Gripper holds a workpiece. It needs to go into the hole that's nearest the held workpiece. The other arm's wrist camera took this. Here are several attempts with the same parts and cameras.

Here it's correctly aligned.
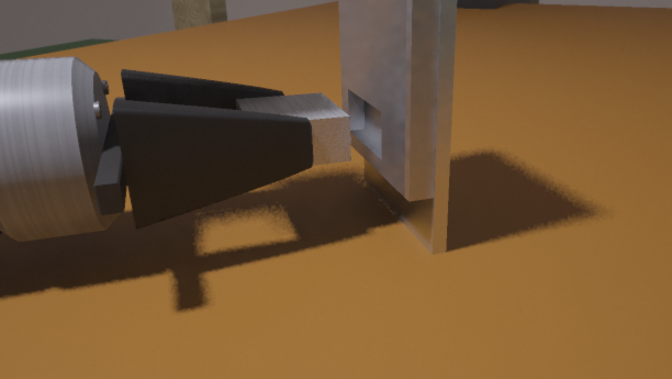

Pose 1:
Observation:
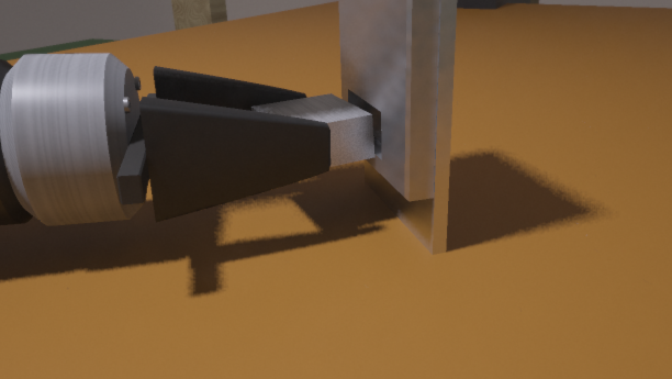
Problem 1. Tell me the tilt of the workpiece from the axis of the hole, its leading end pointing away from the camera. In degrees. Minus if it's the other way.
+6
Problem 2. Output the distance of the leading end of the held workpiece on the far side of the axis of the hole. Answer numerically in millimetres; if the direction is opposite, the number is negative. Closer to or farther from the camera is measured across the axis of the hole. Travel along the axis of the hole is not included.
+6
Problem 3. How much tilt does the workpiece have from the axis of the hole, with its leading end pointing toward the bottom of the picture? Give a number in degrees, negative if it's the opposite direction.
-5
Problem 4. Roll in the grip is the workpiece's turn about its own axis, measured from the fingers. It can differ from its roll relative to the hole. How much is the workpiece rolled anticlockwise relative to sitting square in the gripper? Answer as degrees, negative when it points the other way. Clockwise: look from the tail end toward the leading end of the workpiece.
0

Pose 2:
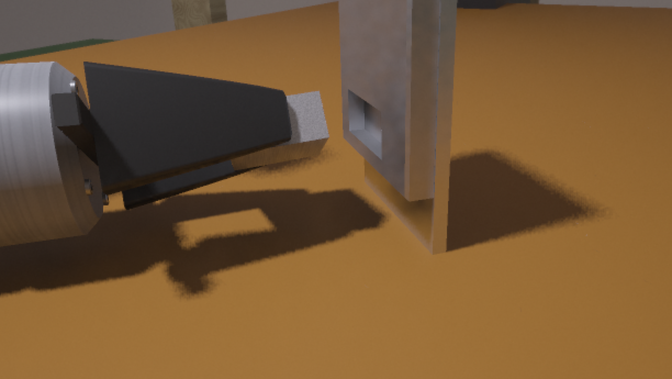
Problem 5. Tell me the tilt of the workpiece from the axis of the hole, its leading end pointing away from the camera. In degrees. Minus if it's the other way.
-5
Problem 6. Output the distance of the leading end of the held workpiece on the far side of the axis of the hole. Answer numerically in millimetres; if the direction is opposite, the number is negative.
0
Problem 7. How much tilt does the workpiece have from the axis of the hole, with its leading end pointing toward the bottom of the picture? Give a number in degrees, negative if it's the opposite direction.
-4
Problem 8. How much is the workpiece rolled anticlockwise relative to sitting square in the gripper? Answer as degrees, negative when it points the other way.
0

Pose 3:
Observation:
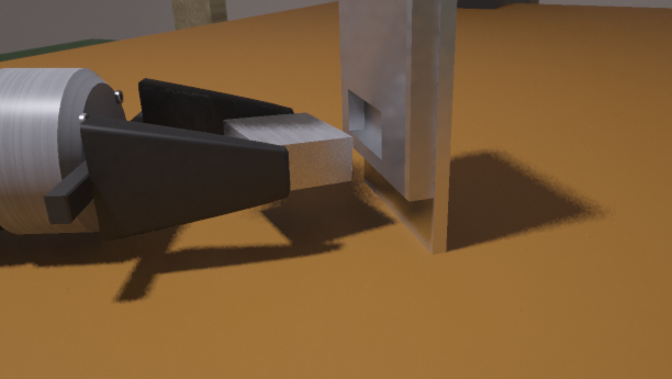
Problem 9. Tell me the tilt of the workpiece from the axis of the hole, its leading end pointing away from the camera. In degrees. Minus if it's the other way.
+12
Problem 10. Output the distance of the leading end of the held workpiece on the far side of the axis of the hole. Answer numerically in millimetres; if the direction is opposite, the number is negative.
+2
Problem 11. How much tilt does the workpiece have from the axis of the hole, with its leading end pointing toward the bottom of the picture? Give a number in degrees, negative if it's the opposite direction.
-1
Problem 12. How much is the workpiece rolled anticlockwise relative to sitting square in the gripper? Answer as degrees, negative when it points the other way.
+1
